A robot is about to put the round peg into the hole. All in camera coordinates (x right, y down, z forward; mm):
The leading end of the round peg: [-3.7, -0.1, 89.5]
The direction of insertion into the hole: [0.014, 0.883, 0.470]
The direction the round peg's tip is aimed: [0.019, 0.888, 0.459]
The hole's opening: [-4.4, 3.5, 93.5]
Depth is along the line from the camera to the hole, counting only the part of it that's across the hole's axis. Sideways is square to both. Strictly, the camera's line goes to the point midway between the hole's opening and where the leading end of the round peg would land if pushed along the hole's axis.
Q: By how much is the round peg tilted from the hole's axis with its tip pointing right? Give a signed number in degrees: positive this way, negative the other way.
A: 0
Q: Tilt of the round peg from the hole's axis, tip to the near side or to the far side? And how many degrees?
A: 1° to the near side
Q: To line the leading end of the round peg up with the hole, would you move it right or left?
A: left
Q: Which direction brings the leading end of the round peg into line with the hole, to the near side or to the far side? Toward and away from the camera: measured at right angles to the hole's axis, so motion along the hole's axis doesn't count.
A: far side
